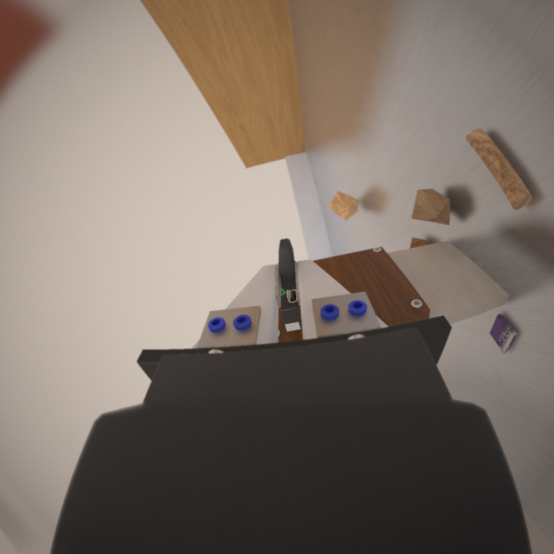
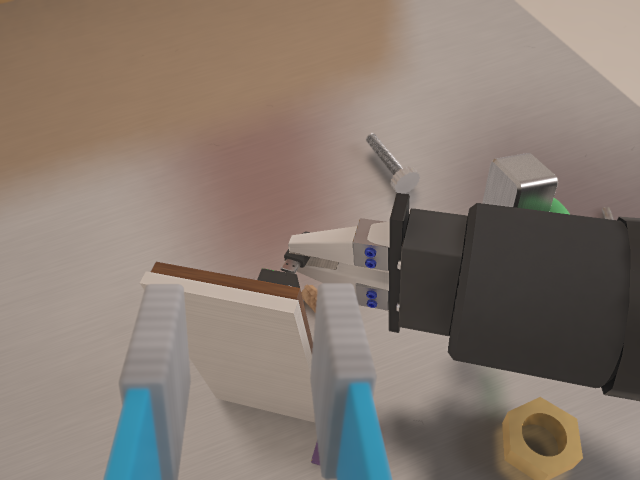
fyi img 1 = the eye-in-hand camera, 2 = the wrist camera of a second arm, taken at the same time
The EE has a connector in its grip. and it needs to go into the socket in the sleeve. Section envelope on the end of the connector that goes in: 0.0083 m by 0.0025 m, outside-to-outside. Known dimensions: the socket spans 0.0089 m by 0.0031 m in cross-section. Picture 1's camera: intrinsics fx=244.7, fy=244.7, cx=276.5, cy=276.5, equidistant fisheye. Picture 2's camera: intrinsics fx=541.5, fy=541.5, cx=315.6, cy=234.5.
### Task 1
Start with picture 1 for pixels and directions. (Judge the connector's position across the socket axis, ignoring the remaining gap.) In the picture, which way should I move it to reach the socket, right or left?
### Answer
right
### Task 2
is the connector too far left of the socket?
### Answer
yes
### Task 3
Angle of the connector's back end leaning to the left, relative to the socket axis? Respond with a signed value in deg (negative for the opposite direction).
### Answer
-7
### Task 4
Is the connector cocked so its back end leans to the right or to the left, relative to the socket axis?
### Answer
Right
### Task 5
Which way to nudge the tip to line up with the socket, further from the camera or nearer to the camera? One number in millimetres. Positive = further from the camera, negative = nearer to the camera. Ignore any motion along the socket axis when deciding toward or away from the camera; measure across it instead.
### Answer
2.1
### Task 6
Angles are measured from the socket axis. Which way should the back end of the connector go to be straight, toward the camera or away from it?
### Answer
Away from the camera, by 10°.
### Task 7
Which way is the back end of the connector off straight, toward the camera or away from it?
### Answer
Toward the camera, by 10°.
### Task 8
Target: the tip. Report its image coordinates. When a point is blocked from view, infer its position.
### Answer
(289, 292)
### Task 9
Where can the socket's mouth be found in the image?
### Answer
(293, 295)
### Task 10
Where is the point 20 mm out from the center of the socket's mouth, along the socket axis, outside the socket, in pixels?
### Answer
(283, 260)
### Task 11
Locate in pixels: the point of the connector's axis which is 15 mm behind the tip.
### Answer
(287, 267)
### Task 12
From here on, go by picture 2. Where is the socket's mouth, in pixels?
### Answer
(281, 277)
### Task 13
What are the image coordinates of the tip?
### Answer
(287, 271)
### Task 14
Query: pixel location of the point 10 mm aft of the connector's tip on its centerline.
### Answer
(296, 257)
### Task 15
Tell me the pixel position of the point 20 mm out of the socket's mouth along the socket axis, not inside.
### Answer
(293, 245)
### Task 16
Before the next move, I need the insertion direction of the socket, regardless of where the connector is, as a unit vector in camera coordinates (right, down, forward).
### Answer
[-0.27, 0.78, -0.57]
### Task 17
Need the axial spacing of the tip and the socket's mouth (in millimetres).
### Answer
3.6
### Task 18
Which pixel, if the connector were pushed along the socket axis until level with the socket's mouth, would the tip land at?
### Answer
(285, 277)
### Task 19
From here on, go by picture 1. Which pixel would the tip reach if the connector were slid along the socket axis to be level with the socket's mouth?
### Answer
(291, 299)
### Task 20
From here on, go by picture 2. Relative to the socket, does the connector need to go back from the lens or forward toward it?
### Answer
Back from the lens, 1.6 mm.
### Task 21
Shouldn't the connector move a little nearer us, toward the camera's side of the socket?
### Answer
No
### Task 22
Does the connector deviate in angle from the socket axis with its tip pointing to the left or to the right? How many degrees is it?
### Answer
11 degrees left
